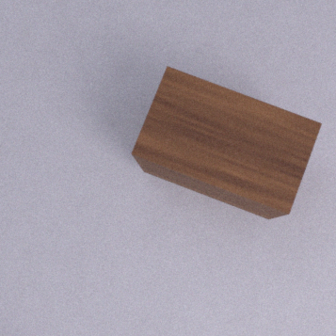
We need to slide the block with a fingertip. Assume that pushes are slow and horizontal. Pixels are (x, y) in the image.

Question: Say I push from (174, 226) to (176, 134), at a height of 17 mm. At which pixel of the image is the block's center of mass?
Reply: (222, 150)

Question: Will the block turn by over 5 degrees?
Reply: Yes.
